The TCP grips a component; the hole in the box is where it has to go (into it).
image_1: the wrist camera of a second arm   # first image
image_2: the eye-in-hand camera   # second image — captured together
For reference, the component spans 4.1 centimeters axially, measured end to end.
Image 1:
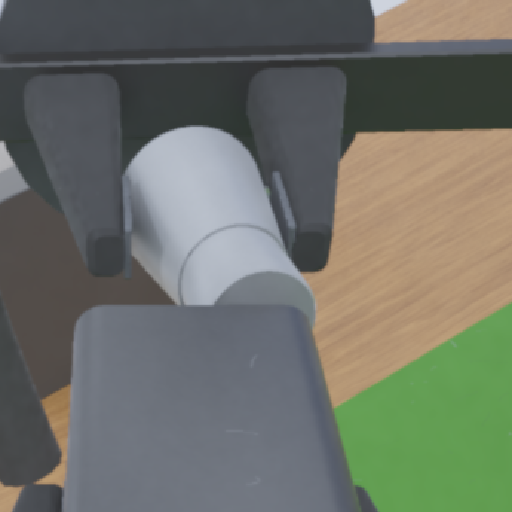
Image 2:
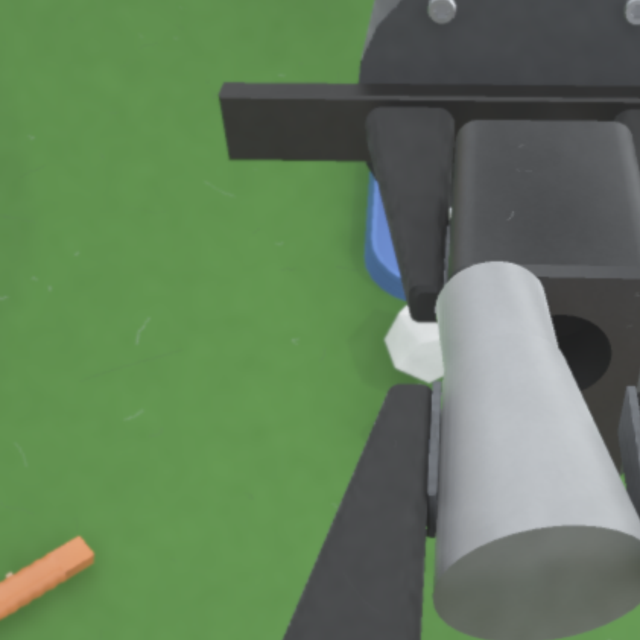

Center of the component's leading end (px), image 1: (260, 324)
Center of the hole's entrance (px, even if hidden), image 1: (175, 399)
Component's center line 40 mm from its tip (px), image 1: (190, 207)
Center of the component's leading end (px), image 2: (489, 302)
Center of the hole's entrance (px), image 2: (558, 357)
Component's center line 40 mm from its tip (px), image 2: (543, 579)
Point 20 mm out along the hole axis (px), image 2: (565, 466)
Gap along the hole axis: 1.3 mm
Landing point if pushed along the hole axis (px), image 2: (489, 295)
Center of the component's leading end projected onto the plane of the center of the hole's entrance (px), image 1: (261, 331)
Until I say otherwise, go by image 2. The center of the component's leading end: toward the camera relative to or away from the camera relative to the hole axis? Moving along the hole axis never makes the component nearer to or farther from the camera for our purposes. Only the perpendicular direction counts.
Toward
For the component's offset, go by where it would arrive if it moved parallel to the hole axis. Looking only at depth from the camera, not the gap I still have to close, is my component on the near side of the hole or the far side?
It's on the near side.
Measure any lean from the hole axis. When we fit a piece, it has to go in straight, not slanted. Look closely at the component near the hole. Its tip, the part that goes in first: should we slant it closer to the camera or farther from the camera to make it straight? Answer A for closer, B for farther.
B
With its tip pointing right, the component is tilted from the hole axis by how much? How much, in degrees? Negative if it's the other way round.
-7.5
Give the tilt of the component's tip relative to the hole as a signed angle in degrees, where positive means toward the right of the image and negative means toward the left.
-7.5°
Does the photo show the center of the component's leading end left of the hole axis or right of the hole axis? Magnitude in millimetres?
Left, 8.5 mm
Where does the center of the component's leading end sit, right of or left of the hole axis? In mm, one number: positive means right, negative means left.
-8.5
